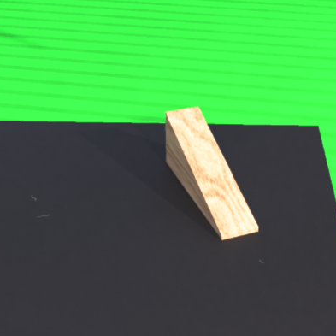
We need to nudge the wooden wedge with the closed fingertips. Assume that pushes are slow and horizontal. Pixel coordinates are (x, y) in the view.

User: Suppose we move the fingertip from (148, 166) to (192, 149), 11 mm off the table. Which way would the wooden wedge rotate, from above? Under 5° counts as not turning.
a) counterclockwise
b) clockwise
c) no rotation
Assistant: b
